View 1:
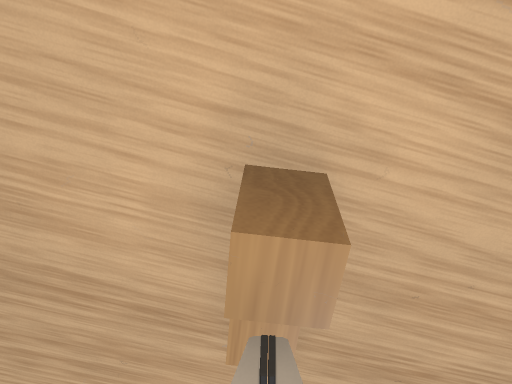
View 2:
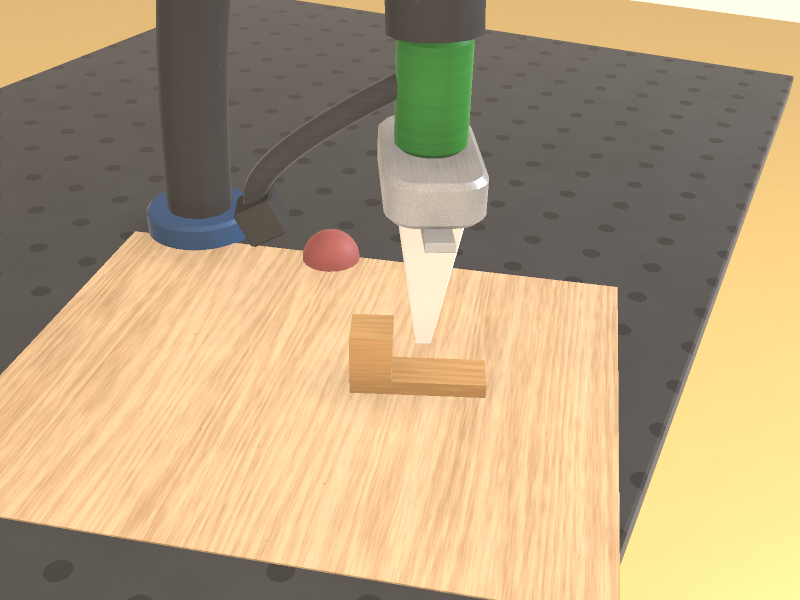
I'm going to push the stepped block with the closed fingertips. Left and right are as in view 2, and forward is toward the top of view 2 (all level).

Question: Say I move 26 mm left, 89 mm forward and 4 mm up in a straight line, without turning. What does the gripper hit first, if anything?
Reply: Nothing
